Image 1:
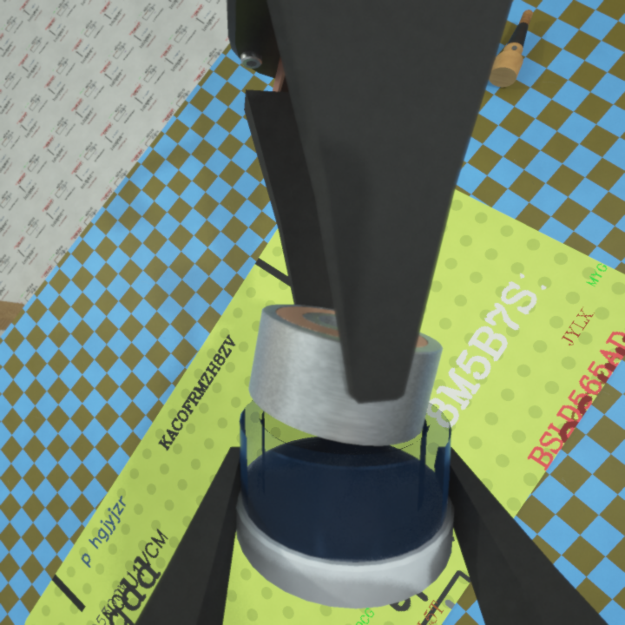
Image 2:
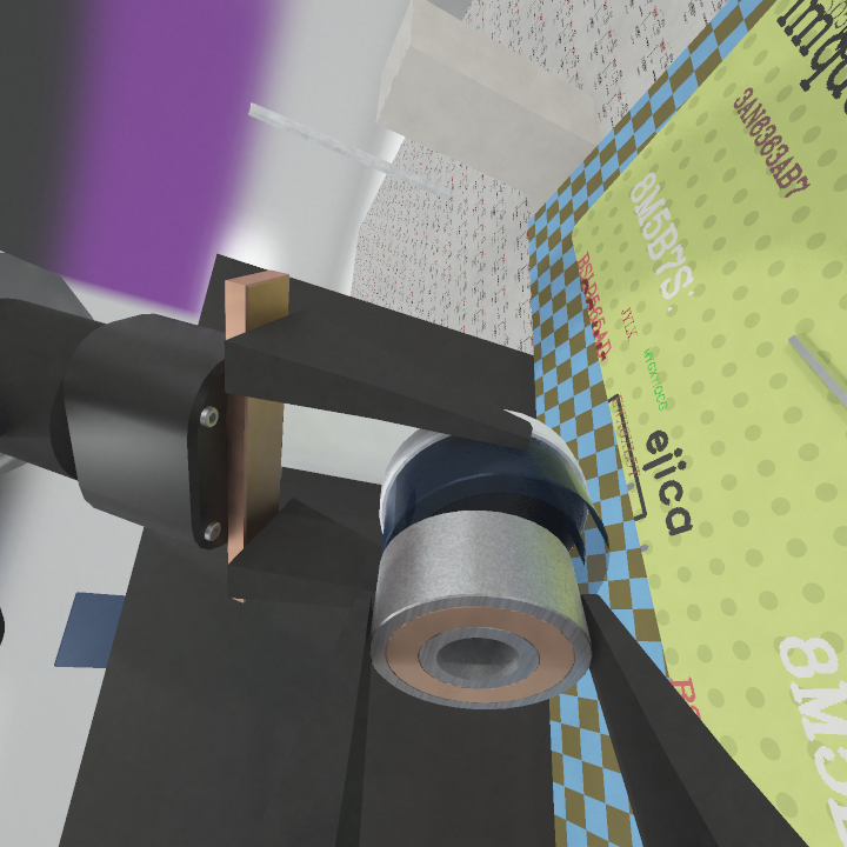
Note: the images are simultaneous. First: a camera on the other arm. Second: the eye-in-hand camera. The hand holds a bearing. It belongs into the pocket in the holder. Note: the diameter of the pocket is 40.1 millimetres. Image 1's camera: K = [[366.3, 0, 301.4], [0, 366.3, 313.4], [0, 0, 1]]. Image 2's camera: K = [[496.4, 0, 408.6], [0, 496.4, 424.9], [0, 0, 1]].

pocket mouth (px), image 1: [342, 412]
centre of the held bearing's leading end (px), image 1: [334, 398]
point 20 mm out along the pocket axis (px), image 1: [343, 333]
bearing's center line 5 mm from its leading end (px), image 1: [338, 378]
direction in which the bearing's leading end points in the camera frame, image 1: [-0.18, 0.97, 0.16]
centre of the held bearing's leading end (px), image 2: [474, 576]
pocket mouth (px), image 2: [494, 569]
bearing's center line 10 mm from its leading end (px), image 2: [476, 620]
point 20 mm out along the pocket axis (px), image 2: [510, 646]
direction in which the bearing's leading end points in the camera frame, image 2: [0.07, -0.61, 0.79]
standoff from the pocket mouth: 5.7 mm
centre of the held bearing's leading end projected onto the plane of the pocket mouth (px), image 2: [471, 557]
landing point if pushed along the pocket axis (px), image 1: [334, 422]
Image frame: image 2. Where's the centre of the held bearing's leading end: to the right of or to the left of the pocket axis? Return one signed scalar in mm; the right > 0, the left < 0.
-4.5
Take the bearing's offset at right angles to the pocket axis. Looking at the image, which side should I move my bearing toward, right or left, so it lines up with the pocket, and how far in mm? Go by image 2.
Right, 4.5 mm
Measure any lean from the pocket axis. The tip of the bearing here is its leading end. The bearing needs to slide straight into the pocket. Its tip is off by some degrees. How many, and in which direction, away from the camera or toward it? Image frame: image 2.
9 degrees, toward the camera.
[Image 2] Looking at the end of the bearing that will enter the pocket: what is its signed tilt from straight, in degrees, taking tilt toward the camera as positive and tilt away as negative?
9°
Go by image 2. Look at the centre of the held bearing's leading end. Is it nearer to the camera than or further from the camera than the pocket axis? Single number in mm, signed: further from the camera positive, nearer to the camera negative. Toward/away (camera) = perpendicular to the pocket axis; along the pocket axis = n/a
-4.4
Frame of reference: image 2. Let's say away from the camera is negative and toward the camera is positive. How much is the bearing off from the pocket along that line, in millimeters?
+4.4 mm
